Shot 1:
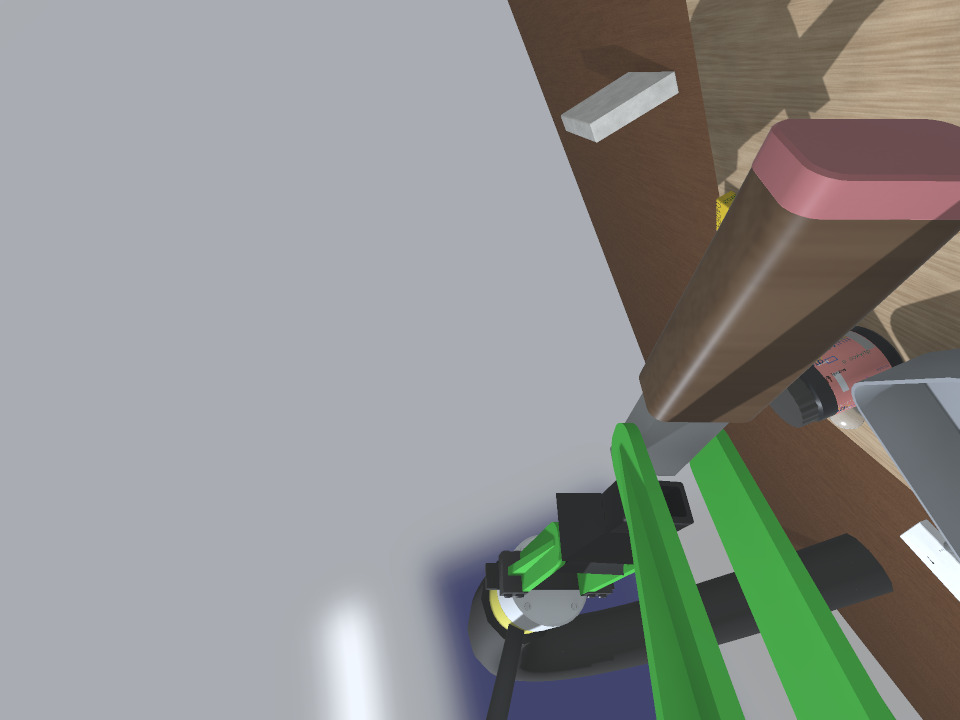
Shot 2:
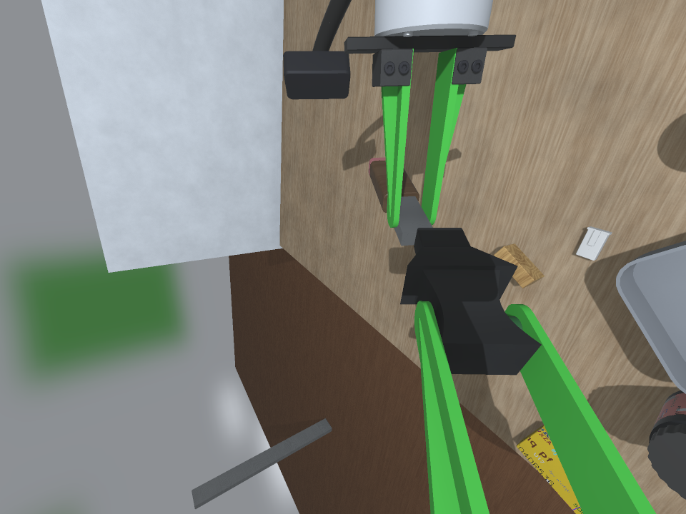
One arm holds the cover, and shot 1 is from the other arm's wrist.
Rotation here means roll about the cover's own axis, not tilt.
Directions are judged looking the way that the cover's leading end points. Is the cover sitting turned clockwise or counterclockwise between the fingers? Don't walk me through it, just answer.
Counterclockwise

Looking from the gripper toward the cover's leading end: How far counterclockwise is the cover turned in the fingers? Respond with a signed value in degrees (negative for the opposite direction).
+2
